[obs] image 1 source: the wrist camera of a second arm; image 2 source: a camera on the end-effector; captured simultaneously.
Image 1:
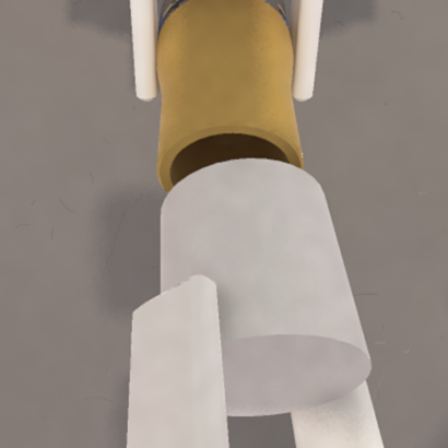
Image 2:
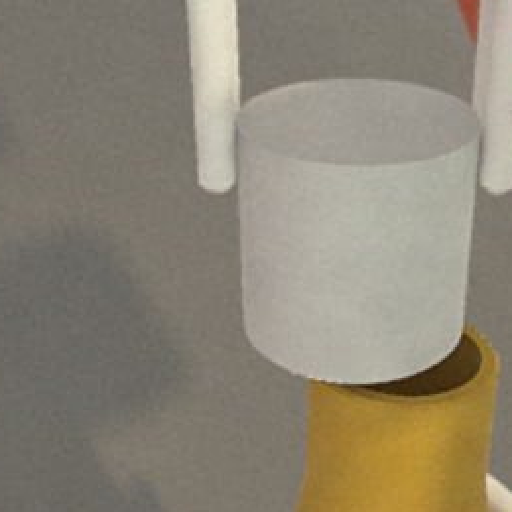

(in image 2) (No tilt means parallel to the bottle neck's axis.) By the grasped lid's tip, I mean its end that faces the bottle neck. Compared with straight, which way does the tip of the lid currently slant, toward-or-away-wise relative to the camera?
Away from the camera

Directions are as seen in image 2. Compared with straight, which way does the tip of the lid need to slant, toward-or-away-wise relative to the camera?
Toward the camera

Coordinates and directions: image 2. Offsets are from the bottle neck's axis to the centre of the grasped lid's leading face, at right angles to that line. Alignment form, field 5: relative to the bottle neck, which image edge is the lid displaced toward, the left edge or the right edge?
Left edge

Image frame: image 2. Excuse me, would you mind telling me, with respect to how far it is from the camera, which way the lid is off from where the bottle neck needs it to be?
Too far from the camera

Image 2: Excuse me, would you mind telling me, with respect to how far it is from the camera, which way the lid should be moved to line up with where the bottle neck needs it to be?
Nearer the camera
